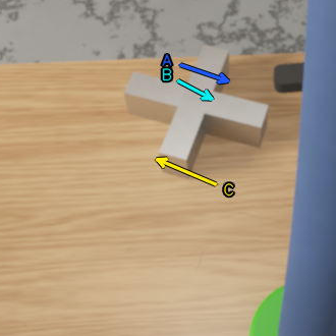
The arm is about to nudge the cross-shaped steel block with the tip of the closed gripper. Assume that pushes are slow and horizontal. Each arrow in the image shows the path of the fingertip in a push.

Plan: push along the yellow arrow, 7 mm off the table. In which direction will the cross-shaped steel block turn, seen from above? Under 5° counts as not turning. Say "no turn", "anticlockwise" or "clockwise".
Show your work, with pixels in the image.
The push goes from (215, 184) to (157, 159).
In the image, it goes mostly left.
The center of mass is at (196, 109). Projected to the push's height, it's at (196, 116).
The push's line passes below the center of mass.
Pushing left, below the center of mass, turns it clockwise.
Answer: clockwise
